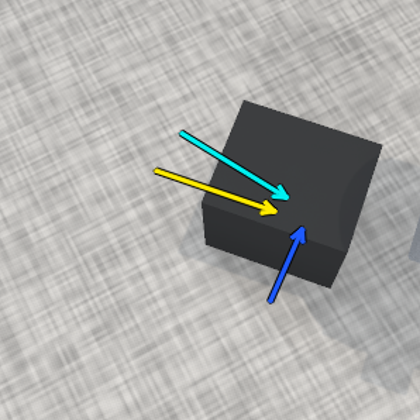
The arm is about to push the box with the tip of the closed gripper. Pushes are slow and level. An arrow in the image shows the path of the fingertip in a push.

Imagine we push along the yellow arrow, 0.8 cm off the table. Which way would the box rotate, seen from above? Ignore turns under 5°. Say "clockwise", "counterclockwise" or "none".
none
